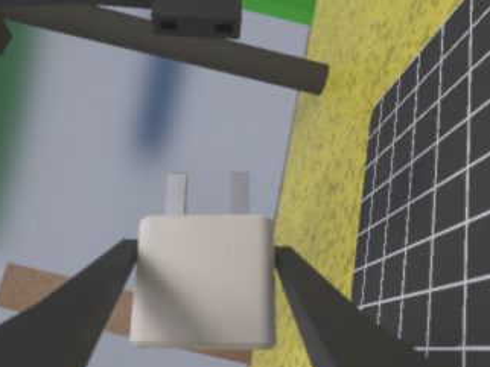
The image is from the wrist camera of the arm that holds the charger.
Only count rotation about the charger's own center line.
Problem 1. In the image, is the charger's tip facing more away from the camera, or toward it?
Away
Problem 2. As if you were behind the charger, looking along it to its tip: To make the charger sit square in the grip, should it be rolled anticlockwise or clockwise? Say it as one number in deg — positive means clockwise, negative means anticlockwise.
+7.2
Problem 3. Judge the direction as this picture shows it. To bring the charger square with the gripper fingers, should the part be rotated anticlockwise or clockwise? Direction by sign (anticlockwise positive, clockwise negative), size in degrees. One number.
-7.2
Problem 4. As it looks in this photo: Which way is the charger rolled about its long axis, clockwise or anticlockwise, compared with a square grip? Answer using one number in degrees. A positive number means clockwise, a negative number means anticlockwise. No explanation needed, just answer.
-7.2
